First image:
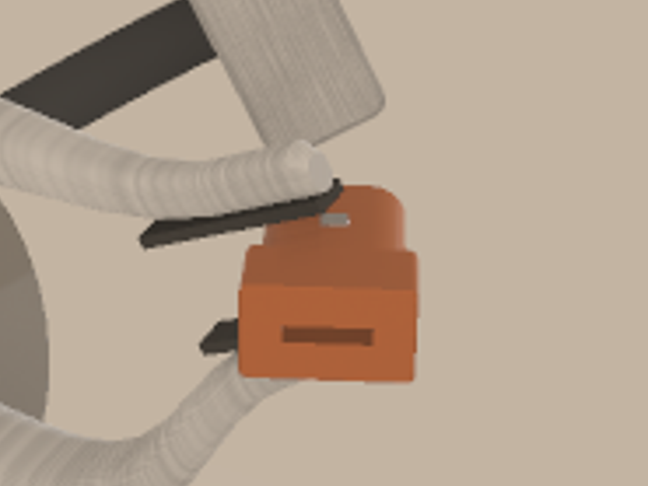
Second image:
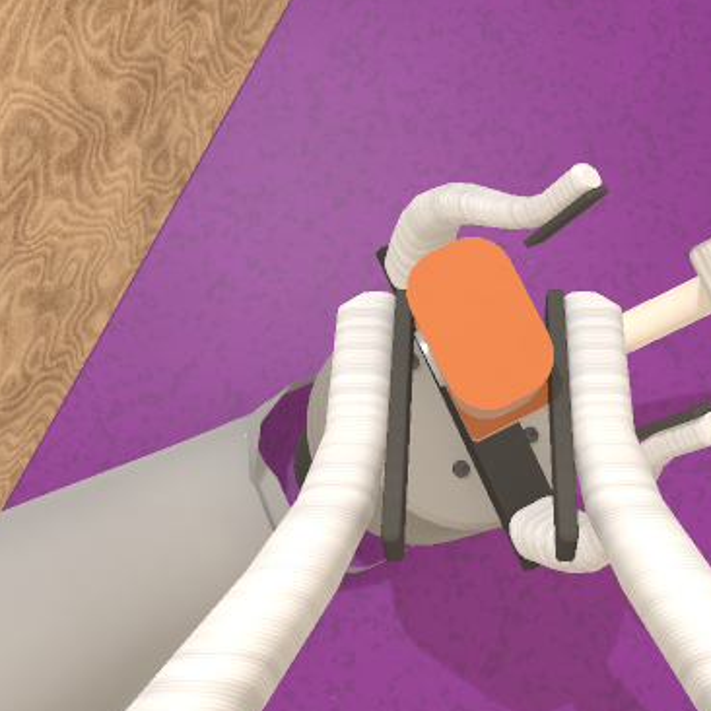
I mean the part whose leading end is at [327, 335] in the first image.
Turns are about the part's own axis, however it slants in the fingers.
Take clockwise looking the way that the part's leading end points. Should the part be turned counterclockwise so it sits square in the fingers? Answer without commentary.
No
